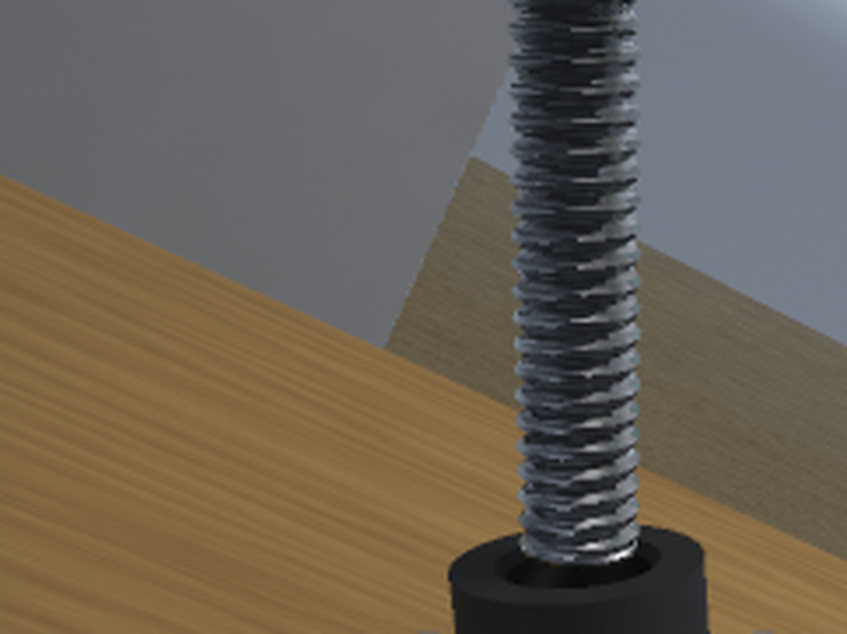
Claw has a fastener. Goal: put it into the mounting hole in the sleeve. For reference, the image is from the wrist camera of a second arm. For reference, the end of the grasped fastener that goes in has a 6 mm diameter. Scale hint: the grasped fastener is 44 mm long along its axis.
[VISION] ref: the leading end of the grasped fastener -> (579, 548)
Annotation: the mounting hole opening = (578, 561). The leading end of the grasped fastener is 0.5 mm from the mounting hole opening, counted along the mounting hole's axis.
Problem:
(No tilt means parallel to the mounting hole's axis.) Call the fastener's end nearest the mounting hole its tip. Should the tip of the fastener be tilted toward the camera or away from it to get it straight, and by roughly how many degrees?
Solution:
Toward the camera, 6.5°
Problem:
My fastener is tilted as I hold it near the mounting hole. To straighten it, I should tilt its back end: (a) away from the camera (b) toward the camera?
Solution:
a
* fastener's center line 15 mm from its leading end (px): (576, 253)
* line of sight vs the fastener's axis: 65.8°
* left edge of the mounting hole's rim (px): (503, 567)
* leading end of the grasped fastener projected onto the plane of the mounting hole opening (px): (580, 557)
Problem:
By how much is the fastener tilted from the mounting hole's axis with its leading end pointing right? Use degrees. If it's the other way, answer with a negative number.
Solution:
-4.2
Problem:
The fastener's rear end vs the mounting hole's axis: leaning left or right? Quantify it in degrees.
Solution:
4.2° right
